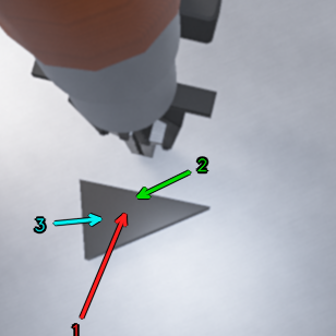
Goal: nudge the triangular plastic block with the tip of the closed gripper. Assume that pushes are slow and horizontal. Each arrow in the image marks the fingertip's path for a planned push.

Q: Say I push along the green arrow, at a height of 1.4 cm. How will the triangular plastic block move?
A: It slides along with almost no turn.
